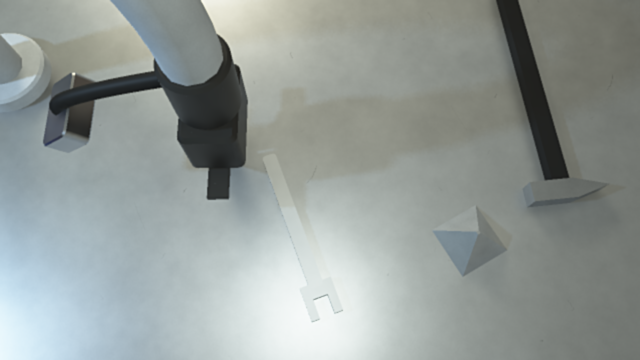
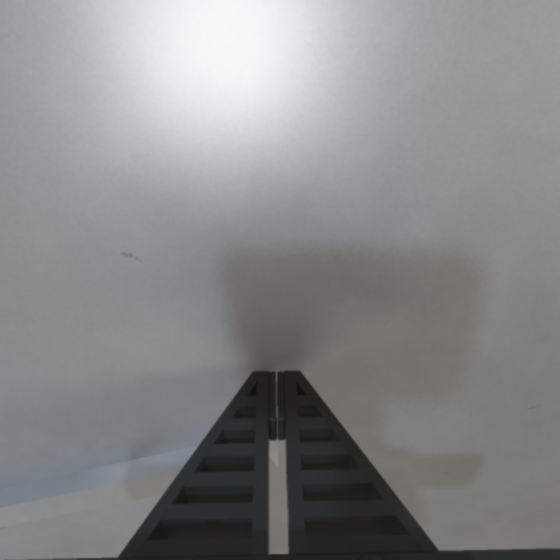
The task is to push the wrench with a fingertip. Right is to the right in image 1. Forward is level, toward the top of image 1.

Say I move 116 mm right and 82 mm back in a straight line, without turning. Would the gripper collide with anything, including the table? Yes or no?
Yes
